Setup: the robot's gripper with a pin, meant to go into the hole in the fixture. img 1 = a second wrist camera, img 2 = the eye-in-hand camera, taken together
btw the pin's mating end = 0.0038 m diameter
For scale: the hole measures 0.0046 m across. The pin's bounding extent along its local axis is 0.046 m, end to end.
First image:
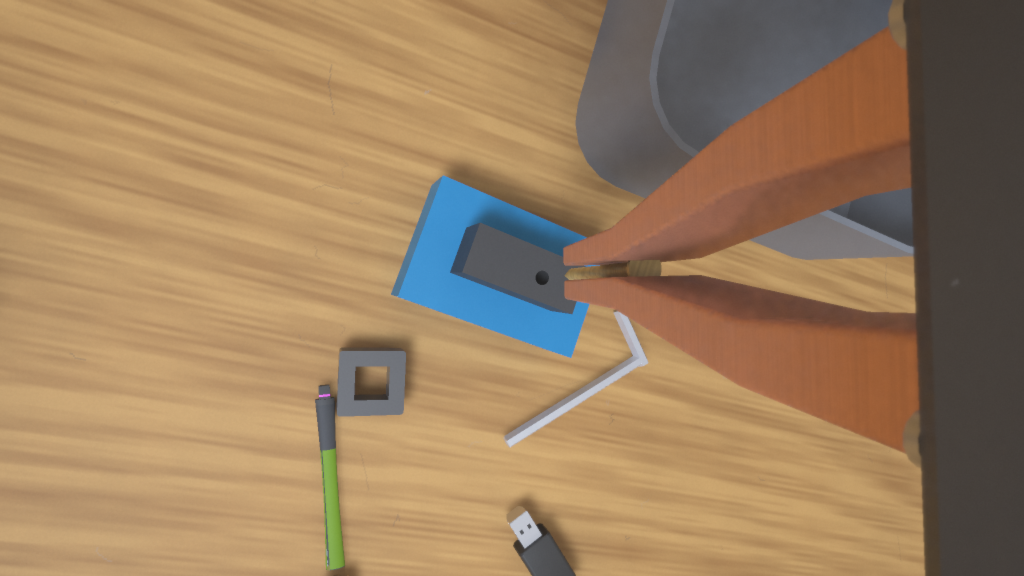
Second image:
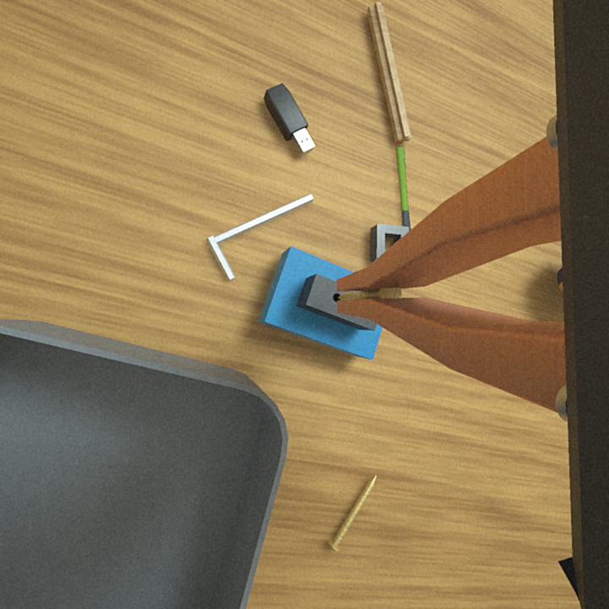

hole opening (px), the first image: [542, 277]
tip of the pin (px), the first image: [565, 275]
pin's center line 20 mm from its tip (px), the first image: [594, 272]
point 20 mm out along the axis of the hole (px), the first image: [567, 278]
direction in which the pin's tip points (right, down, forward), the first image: [-0.30, 0.02, 0.95]
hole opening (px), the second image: [336, 297]
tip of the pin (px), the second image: [339, 297]
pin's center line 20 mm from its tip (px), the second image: [358, 296]
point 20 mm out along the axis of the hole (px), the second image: [353, 294]
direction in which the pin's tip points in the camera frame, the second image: [-0.30, 0.02, 0.95]
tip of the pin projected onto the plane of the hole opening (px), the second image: [330, 299]
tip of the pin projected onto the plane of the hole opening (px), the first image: [551, 275]

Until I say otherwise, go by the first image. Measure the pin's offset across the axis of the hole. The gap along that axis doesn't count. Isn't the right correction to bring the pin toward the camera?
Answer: Yes

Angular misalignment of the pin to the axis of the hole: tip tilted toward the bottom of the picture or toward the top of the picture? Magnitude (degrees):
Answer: 2 degrees down
